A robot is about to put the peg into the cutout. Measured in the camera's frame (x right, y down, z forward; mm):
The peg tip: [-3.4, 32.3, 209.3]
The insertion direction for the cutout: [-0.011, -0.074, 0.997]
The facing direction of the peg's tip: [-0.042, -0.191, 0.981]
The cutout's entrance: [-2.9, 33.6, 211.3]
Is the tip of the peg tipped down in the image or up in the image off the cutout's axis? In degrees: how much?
up, 7 degrees
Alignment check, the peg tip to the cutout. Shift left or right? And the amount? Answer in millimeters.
right, 0.6 mm
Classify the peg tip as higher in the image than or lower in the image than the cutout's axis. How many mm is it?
higher, 1.4 mm
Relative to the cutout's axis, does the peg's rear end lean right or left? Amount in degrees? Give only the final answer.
right, 2 degrees
